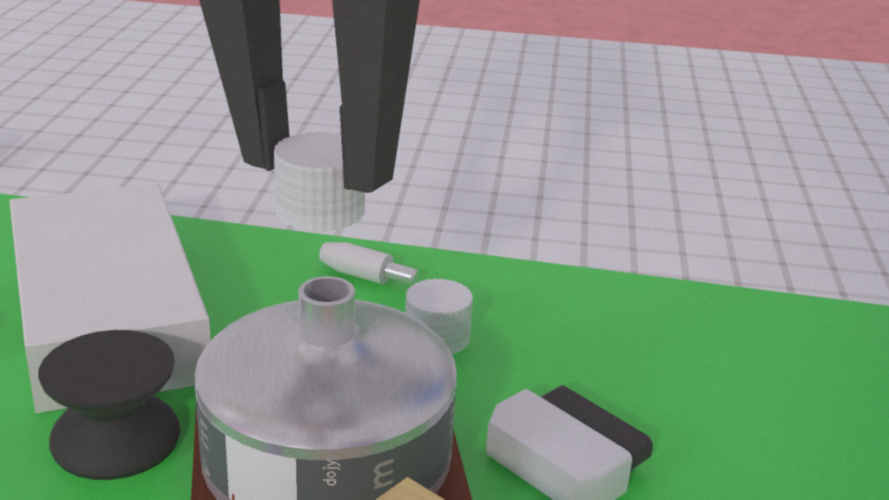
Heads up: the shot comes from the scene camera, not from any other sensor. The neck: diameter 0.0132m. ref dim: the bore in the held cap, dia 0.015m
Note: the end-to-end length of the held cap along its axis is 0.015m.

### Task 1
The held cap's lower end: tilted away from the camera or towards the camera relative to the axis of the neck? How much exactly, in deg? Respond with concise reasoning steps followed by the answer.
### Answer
If it were straight, the held cap would be seen about 63° from end-on
It's seen about 63° from end-on
Its top leans 63 - 63 = 0°
=> 0 degrees
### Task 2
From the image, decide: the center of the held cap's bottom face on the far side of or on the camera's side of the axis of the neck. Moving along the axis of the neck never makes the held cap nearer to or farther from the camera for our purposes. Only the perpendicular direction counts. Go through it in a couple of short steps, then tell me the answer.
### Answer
Lower end at [320, 210], neck at [326, 290]
Gap along the axis ≈ 19.1 mm
Pushed straight on, it lands at [321, 283]
Its miss has a component of 6.3 px away from the camera
Scale that way ≈ 2.18 px/mm
Offset = 6.3 / 2.18 = 2.9 mm
=> far side
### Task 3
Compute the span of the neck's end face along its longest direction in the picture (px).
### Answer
57 px
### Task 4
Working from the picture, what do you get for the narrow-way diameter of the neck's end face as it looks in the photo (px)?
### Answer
29 px
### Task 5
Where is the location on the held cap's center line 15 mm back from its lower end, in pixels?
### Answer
[320, 149]
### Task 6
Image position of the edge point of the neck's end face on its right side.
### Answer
[355, 289]
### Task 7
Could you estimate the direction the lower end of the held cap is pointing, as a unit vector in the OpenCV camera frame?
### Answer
[-0.05, 0.88, 0.48]
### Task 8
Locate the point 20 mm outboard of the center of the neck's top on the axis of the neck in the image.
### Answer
[326, 213]
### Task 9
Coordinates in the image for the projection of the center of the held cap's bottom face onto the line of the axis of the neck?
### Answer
[326, 216]
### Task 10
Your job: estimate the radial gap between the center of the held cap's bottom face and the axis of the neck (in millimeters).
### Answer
3.2 mm
